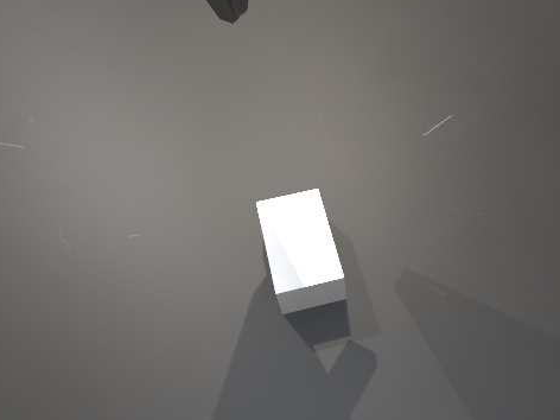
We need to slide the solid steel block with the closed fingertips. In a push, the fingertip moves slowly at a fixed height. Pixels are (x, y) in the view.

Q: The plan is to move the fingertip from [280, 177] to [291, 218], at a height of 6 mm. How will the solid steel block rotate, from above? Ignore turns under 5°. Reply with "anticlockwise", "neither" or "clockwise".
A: neither
